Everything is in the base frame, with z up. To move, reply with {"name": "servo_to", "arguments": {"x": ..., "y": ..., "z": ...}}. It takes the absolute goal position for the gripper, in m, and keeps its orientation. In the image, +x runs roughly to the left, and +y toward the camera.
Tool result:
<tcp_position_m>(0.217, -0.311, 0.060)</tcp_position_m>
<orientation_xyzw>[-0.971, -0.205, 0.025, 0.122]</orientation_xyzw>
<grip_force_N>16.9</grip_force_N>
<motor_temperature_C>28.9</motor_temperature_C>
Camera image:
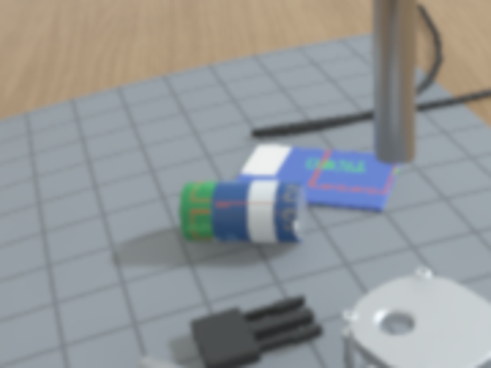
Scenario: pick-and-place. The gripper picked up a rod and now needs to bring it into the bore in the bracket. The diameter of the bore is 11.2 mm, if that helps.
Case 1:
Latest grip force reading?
16.9 N
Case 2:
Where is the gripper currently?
(0.217, -0.311, 0.060)
